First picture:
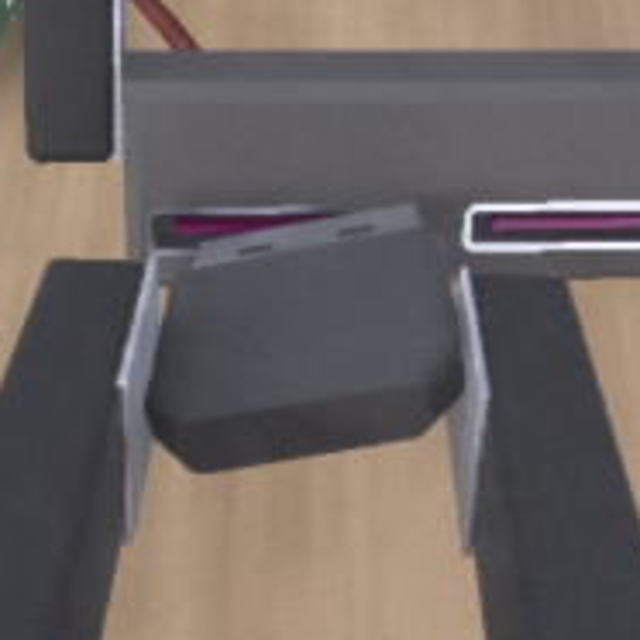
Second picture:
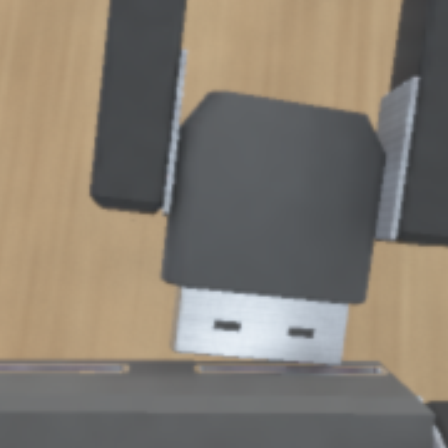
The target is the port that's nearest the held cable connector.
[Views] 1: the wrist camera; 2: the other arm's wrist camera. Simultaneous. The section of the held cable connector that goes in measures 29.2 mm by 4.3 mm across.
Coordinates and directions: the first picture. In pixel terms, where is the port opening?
(265, 230)
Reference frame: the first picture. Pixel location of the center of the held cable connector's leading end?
(309, 235)
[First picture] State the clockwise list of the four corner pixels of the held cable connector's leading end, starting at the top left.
(198, 241), (416, 200), (422, 229), (206, 269)
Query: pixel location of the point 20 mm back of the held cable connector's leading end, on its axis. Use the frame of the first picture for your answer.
(306, 318)
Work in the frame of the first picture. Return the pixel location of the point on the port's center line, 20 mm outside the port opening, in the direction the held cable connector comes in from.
(275, 300)
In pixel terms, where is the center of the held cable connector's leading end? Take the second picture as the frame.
(256, 357)
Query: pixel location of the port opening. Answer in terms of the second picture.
(290, 369)
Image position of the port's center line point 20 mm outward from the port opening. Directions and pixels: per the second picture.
(294, 249)
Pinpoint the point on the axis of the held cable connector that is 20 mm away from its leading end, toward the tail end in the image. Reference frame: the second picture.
(271, 237)
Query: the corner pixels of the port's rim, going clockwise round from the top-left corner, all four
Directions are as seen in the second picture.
(199, 365), (376, 367), (383, 373), (201, 372)
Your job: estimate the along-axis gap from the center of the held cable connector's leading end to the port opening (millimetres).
2.0
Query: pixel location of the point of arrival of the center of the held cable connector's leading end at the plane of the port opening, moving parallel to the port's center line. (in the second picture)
(255, 369)
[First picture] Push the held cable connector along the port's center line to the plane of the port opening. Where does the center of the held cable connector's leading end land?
(308, 229)
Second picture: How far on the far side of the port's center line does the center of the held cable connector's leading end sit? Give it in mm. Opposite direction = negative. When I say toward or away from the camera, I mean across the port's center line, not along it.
-0.9
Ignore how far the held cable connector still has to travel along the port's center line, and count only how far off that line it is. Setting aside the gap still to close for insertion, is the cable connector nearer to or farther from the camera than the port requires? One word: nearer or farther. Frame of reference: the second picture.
nearer
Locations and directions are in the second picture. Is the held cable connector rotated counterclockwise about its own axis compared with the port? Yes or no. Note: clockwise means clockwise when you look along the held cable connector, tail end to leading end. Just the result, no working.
yes
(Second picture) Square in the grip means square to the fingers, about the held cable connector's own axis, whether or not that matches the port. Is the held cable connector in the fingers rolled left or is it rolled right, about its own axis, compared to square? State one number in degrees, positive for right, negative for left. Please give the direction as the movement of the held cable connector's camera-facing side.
14
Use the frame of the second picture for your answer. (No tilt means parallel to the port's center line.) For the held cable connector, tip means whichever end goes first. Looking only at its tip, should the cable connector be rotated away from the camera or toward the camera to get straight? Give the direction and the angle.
Away from the camera, 6°
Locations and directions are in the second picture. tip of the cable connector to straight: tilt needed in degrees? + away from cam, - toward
+6°
